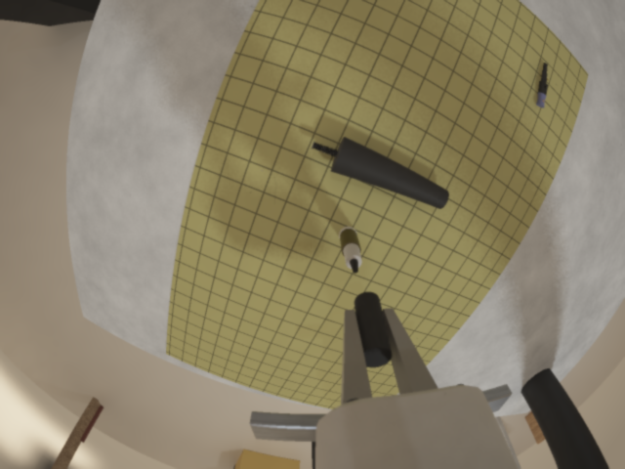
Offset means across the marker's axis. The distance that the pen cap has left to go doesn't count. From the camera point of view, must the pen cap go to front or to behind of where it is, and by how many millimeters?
To front, 14.0 mm
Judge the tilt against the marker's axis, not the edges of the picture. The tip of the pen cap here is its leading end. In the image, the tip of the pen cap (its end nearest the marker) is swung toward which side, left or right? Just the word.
right
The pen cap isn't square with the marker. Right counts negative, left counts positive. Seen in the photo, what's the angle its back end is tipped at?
2°
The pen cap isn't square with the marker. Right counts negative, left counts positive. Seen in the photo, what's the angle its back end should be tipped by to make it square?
-2°
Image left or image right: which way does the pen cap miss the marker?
Image right
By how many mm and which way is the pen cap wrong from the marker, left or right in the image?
2.7 mm right
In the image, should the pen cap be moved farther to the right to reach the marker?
No
